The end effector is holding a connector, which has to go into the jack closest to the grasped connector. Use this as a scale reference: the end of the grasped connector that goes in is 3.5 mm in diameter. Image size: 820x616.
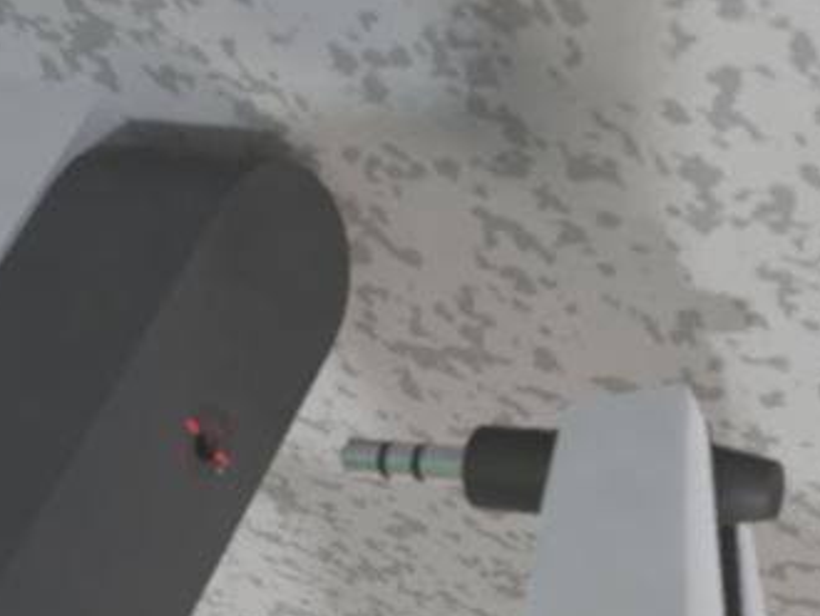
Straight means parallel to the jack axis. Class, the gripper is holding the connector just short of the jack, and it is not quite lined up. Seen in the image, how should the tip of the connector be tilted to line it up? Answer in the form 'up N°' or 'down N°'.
up 5°

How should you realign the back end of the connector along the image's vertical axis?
Tilt it down

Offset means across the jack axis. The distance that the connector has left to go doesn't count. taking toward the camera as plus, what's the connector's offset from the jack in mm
-3.0 mm

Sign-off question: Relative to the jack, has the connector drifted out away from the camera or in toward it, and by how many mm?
Out away from the camera, 3.0 mm

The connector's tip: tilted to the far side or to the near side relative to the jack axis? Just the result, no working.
Near side
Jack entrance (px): [207, 442]
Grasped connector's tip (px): [347, 456]
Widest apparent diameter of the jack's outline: 39 px
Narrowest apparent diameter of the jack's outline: 26 px
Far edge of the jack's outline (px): [220, 444]
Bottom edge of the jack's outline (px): [204, 462]
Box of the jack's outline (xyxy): [193, 423, 220, 462]
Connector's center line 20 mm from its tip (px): [542, 471]
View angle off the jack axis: 50 deg
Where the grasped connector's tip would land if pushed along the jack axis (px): [230, 434]
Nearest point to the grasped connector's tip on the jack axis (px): [326, 464]
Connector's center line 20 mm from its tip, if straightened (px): [535, 490]
